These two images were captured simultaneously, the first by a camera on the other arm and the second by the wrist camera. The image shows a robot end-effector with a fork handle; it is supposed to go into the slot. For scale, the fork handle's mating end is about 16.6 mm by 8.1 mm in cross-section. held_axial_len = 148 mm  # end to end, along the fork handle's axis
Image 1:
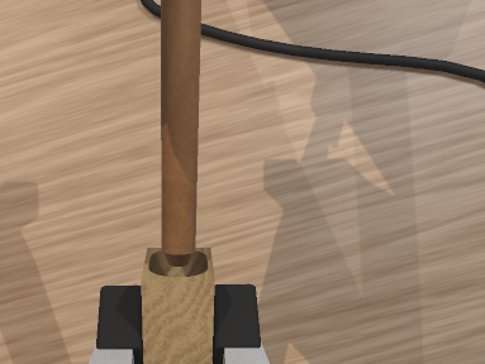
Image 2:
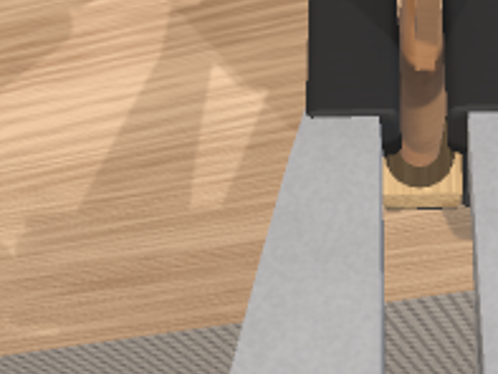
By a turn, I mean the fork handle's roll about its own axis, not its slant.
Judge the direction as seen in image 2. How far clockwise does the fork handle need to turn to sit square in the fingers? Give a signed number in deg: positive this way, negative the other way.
0
